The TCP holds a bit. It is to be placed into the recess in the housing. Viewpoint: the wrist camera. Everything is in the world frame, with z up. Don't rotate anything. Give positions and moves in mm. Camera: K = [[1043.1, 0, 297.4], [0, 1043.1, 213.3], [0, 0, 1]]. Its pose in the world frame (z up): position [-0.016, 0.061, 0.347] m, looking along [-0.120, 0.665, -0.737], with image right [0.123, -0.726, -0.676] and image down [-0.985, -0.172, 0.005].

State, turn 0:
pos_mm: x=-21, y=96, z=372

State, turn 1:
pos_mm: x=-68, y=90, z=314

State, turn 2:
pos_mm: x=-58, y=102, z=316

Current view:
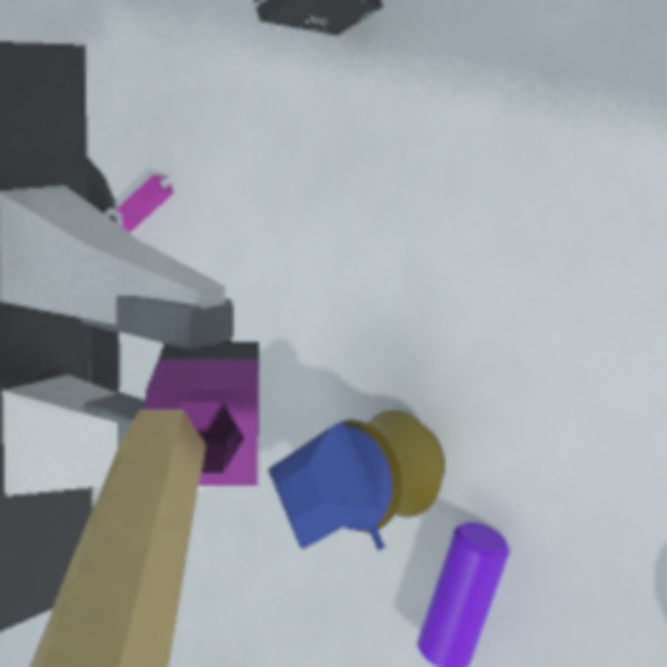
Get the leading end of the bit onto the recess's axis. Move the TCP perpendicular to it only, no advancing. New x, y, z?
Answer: x=-59, y=99, z=313
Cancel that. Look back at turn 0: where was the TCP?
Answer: x=-21, y=96, z=372
